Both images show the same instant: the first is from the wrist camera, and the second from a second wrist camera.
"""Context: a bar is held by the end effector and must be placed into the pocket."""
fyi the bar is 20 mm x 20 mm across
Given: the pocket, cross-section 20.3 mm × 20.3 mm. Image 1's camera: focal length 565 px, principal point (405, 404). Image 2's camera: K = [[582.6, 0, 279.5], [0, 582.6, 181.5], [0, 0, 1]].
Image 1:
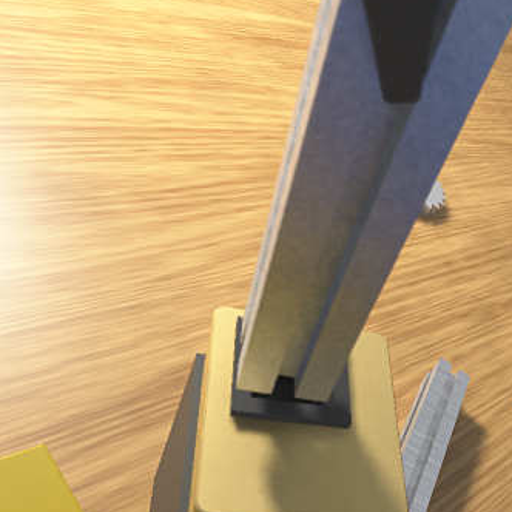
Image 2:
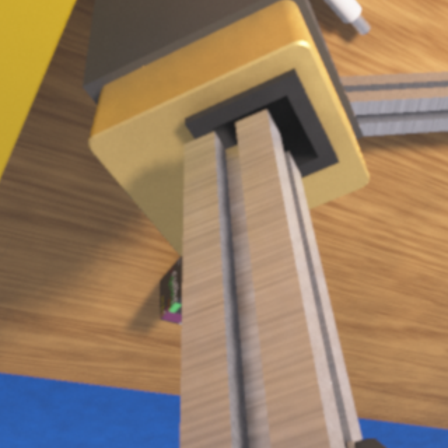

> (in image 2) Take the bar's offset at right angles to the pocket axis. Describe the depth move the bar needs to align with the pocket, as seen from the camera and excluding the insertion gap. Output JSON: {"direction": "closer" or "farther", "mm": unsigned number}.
{"direction": "farther", "mm": 2.5}

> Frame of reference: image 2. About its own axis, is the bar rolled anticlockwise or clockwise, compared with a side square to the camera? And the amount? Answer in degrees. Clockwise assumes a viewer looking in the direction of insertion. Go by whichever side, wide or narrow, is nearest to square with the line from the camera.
anticlockwise, 19 degrees

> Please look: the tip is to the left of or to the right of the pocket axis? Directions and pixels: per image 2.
left

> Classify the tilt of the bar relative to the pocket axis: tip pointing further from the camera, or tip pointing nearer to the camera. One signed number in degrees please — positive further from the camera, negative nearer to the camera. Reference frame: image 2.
0

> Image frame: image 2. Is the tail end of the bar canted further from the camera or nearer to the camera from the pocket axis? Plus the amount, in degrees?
0 degrees
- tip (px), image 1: (284, 360)
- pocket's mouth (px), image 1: (293, 368)
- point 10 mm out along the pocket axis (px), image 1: (303, 343)
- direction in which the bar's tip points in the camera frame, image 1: [-0.38, 0.54, 0.75]
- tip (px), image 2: (244, 159)
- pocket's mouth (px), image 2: (265, 144)
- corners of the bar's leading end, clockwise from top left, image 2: (184, 144), (266, 109), (300, 173), (224, 204)
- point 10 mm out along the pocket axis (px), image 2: (269, 169)
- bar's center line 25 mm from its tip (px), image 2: (253, 235)
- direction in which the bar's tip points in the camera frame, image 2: [-0.12, -0.63, 0.77]
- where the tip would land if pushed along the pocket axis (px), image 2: (241, 139)
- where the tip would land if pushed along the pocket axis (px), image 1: (276, 380)
